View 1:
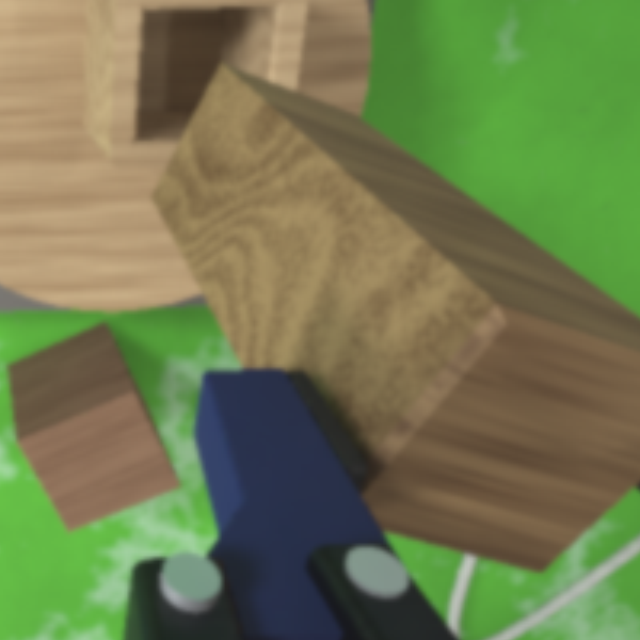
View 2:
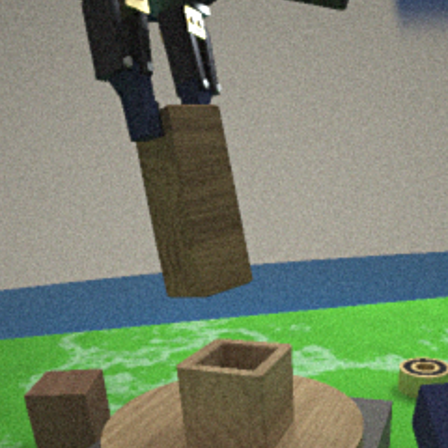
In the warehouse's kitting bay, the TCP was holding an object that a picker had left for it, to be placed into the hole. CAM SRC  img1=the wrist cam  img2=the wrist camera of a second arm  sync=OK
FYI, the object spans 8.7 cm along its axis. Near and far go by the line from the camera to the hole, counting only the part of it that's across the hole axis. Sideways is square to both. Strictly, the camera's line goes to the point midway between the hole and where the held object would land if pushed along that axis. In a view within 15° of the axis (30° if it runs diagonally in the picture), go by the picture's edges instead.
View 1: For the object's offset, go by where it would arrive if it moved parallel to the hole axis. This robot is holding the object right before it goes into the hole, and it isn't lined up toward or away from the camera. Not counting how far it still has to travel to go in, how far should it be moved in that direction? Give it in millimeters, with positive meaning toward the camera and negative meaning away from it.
+5.4 mm

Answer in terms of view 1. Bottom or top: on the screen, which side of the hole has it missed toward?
bottom

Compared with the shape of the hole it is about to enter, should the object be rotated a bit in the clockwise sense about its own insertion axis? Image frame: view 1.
No

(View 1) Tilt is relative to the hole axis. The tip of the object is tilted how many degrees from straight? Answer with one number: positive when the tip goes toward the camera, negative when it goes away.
+4°

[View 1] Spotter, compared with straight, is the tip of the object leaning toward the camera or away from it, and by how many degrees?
Toward the camera, 4°

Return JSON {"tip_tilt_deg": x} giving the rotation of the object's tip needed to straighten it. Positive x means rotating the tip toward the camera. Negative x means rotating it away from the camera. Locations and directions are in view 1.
{"tip_tilt_deg": -4}

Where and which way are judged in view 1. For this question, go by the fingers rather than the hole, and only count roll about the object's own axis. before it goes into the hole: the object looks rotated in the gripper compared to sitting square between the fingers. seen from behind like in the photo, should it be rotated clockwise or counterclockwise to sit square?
counterclockwise

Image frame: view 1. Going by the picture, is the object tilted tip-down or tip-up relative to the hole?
tip-up

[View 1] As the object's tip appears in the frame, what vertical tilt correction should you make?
Tip tilted down

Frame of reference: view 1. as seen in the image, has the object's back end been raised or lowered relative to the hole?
it's been lowered.
